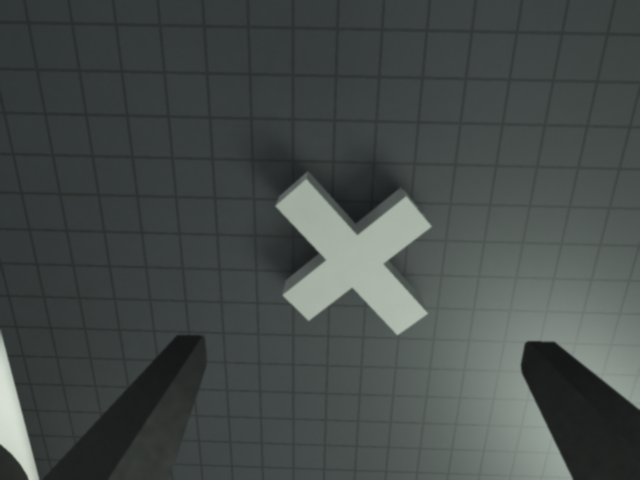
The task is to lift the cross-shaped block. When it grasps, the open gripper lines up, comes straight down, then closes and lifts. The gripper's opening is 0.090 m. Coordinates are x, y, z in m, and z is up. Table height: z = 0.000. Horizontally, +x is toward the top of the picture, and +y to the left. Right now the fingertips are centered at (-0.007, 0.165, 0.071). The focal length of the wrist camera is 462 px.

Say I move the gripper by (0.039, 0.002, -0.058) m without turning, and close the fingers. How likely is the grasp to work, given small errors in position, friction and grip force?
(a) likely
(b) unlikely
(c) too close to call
b

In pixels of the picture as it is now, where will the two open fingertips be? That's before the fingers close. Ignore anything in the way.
(231, 169) and (473, 172)

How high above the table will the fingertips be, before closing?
0.012 m

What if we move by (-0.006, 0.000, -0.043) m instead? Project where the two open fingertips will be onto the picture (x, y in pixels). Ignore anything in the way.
(236, 296) and (475, 300)

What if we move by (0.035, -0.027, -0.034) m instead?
(304, 197) and (581, 200)
